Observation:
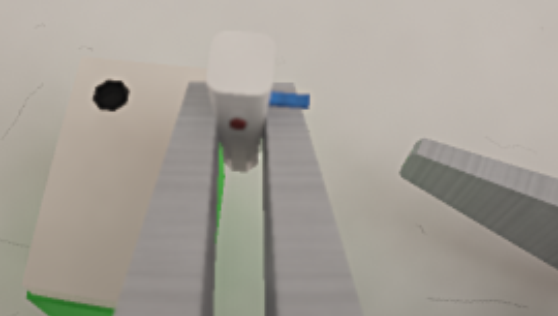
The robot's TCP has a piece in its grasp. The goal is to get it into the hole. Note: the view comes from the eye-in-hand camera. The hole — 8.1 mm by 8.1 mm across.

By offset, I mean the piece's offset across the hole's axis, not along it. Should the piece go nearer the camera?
No
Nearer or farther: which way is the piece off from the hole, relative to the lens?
Nearer
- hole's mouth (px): (111, 95)
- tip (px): (241, 156)
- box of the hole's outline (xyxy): [93, 80, 128, 110]
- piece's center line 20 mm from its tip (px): (241, 106)
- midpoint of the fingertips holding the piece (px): (241, 109)
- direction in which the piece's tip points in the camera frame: [0.01, 0.60, 0.80]
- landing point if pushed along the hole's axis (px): (241, 179)
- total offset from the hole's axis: 36.8 mm
